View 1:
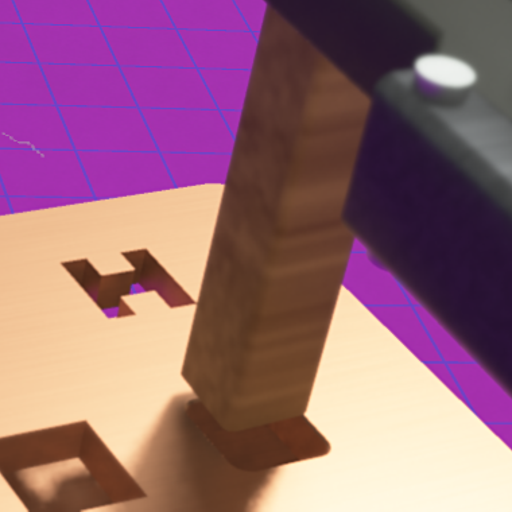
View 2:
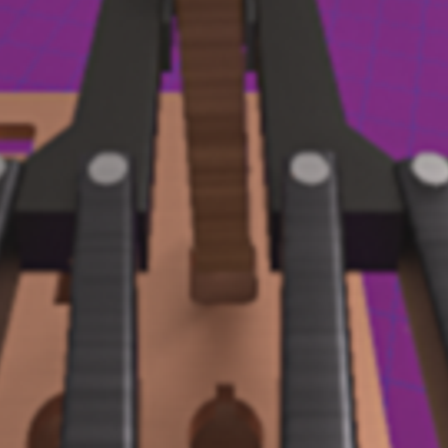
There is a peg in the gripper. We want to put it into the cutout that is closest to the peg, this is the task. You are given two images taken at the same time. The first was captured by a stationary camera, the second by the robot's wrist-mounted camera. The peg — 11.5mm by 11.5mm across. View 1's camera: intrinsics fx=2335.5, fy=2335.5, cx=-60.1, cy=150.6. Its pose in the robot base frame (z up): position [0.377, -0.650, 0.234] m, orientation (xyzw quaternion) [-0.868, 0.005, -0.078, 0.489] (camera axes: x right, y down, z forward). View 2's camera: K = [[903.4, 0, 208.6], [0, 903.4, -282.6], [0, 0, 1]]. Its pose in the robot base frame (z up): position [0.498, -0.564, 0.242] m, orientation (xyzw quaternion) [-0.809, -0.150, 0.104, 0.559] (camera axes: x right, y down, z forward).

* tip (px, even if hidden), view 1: (242, 395)
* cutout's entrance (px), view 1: (257, 427)
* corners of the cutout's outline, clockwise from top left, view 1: (180, 403), (273, 384), (336, 451), (240, 473)
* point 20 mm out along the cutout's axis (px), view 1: (293, 284)
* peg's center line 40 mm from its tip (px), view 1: (314, 113)
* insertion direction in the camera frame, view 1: [-0.13, 0.85, 0.51]
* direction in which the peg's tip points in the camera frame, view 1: [-0.12, 0.81, 0.57]
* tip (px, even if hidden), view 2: (223, 247)
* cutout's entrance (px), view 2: (223, 271)
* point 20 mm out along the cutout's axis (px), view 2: (223, 196)
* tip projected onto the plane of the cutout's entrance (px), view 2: (223, 253)
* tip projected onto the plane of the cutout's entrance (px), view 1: (239, 407)
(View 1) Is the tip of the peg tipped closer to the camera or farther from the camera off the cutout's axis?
farther
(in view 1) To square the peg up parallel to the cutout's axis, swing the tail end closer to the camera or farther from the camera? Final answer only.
farther
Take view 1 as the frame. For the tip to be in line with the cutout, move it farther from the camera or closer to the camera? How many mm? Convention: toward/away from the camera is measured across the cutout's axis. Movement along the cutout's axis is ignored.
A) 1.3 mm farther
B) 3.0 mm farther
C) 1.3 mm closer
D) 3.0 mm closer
D
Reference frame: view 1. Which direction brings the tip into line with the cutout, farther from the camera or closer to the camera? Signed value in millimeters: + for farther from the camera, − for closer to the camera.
-3.0
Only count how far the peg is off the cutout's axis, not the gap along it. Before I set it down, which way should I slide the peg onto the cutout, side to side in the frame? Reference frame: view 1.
Right
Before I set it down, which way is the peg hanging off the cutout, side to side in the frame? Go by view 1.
Left
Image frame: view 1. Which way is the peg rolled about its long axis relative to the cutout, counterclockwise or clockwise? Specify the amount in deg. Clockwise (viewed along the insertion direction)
0.0°
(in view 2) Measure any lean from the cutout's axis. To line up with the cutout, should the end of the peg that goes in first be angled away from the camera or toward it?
toward
